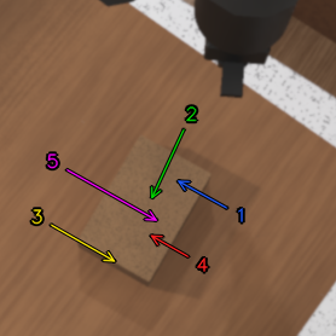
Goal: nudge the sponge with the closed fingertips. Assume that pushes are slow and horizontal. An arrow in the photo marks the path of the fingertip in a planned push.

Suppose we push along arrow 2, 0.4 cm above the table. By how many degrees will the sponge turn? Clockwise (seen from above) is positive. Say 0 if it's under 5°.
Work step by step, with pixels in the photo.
The push goes from [183, 129] to [152, 197].
In the photo, it goes mostly down.
The center of mass is at [144, 210].
The push's line passes through the center of mass.
Pushing down, through the center of mass, slides it with almost no turn.
Answer: 0
